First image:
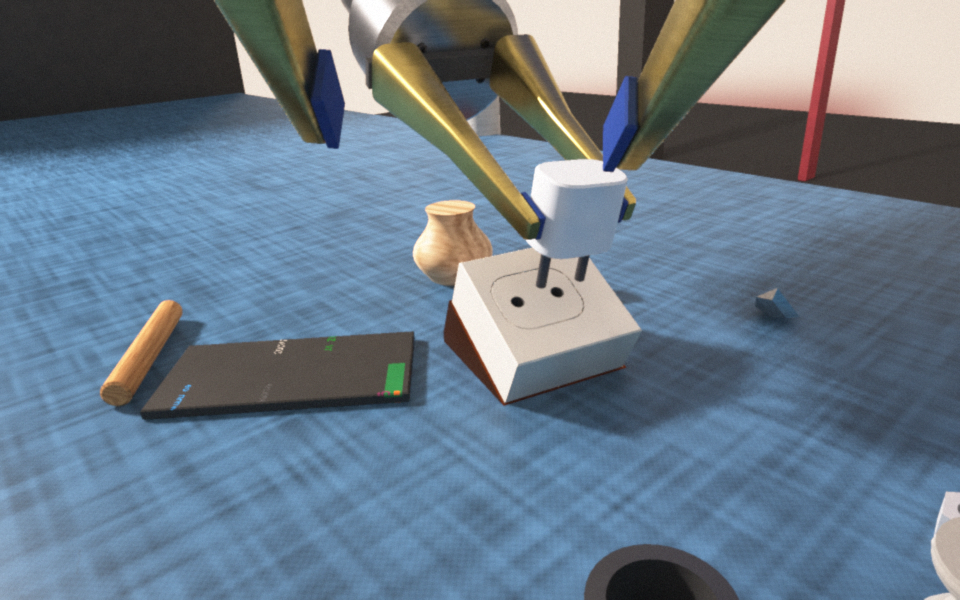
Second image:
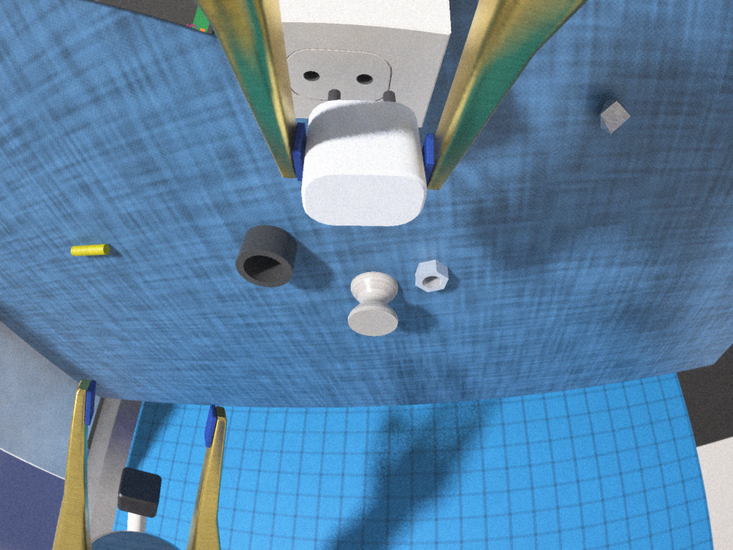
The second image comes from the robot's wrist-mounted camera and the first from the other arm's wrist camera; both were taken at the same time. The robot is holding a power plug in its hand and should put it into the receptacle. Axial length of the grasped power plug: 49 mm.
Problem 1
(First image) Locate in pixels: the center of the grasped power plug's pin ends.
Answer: [560, 283]
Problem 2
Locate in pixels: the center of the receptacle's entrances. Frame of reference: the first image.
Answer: [537, 297]
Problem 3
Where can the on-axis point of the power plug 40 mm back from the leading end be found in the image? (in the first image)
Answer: [577, 193]
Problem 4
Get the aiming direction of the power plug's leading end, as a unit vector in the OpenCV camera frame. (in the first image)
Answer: [-0.10, 0.84, 0.53]
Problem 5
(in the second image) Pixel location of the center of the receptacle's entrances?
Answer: [338, 77]
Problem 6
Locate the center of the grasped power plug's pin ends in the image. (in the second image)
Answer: [361, 93]
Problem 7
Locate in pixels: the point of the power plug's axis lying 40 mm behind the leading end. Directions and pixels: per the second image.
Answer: [363, 177]
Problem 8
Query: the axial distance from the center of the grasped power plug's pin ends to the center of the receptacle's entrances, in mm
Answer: 6.3 mm
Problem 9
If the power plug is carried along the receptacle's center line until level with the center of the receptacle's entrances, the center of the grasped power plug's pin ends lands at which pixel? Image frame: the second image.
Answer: [363, 80]
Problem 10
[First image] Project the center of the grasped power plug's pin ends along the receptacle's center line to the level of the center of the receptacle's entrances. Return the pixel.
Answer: [556, 293]
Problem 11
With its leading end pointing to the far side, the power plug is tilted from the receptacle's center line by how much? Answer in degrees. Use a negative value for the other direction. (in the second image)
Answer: +16
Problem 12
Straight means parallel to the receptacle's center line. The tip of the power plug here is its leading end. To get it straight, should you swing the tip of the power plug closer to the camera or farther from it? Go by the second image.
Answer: closer
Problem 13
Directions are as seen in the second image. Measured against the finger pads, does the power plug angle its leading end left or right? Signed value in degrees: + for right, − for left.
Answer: -4
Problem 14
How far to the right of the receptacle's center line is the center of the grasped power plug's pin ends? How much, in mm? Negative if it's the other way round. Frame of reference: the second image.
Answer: +9.0
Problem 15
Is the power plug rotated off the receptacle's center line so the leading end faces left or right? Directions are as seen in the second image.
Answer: Left
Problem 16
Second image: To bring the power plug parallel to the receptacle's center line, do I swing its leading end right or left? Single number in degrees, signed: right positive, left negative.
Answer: +3
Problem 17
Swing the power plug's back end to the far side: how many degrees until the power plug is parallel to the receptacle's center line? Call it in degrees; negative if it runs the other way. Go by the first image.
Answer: -15
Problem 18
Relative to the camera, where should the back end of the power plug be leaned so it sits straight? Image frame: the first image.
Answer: Toward the camera
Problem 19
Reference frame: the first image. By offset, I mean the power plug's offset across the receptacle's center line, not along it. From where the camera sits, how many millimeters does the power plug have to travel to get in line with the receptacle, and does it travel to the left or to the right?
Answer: 7.0 mm, to the left
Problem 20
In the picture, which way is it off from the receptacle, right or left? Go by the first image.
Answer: right
